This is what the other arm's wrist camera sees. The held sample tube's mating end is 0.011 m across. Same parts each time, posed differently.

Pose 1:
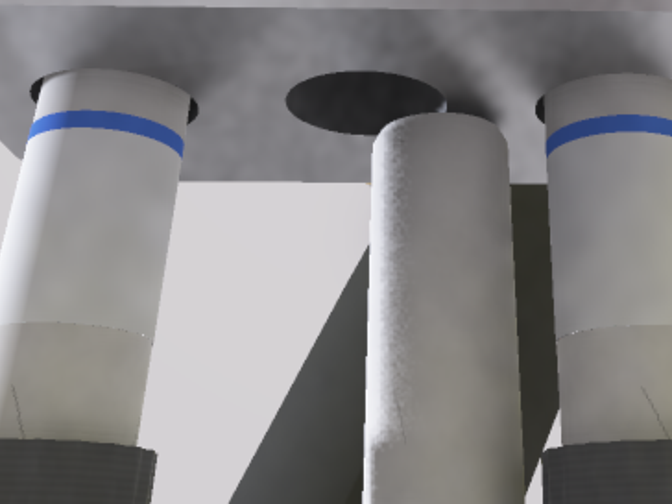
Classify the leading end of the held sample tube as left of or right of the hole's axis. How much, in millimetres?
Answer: Right, 5.9 mm

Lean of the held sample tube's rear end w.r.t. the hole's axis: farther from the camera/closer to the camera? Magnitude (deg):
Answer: 0 degrees

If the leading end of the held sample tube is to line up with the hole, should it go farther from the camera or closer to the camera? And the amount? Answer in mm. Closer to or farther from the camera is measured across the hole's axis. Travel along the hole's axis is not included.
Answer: Closer, 4.8 mm
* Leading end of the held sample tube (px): (440, 136)

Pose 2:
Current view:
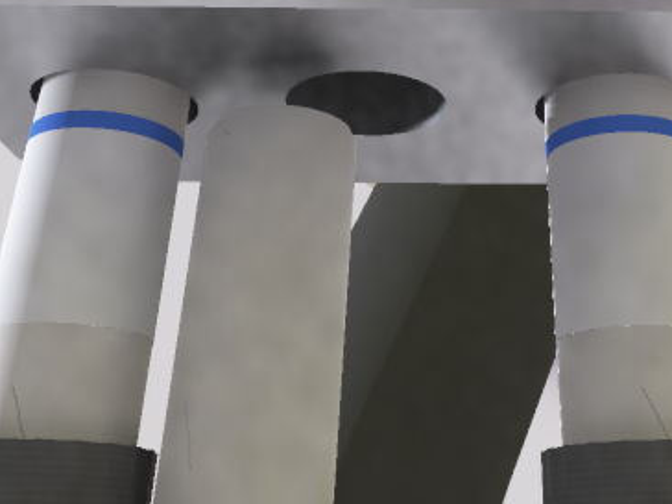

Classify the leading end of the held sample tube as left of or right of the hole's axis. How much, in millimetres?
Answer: Left, 6.1 mm

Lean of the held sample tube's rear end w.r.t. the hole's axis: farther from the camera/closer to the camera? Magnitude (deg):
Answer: Farther, 1 degree

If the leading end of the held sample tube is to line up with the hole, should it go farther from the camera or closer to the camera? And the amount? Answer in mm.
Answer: Farther, 0.6 mm
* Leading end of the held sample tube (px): (284, 129)
